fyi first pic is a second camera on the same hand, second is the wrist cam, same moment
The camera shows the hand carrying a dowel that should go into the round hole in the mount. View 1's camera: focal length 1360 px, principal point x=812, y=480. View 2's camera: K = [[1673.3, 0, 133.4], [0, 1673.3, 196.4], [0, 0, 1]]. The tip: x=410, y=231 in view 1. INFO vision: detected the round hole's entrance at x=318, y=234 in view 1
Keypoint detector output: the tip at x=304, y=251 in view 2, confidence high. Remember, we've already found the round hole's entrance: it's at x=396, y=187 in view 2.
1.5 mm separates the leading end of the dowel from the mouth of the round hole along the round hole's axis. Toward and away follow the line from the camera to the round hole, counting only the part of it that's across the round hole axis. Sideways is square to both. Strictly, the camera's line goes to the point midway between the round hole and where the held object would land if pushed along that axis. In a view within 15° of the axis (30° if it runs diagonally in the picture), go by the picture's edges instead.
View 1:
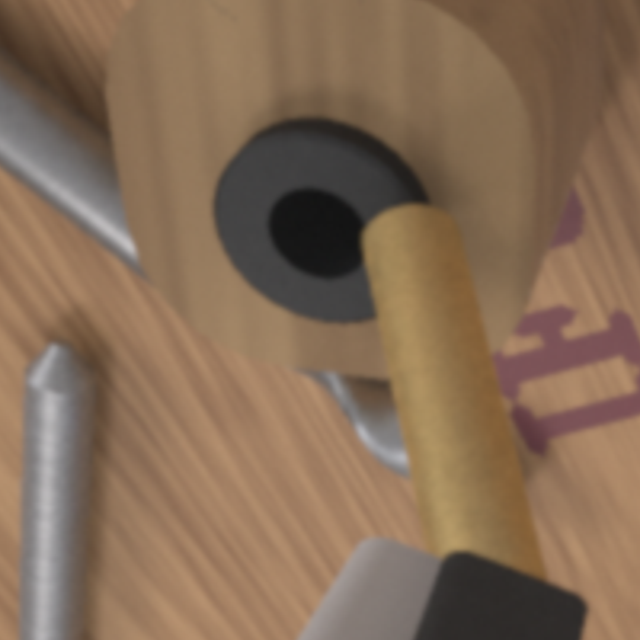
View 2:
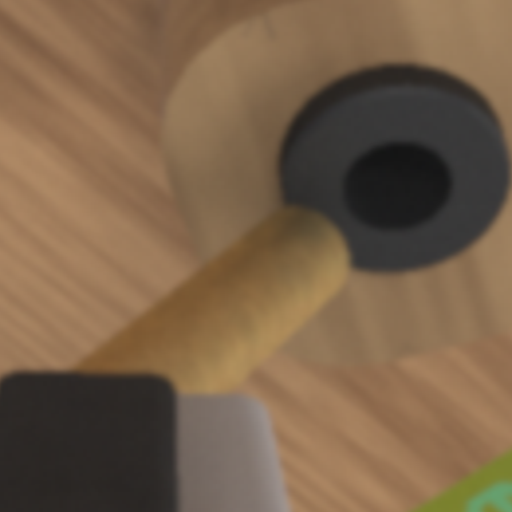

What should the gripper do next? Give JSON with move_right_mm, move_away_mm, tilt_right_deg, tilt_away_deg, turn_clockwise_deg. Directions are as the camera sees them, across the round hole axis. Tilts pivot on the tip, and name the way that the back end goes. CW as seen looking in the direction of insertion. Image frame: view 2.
{"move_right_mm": 6.6, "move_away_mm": -2.9, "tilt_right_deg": 25, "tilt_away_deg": 20, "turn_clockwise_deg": 0}
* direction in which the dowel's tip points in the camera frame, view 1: [-0.31, -0.84, 0.45]
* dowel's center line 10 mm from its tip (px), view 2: x=239, y=307
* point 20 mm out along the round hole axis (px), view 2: x=440, y=395
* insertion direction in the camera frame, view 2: [0.01, -0.58, 0.81]
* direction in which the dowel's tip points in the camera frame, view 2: [0.48, -0.31, 0.82]
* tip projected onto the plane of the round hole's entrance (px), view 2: x=303, y=237
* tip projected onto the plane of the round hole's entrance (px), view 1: x=415, y=221

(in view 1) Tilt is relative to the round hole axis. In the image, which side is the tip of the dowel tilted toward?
Left

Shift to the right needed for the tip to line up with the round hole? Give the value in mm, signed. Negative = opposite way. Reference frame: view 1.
-5.0

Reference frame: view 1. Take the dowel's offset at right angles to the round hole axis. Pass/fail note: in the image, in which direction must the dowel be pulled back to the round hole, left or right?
Left
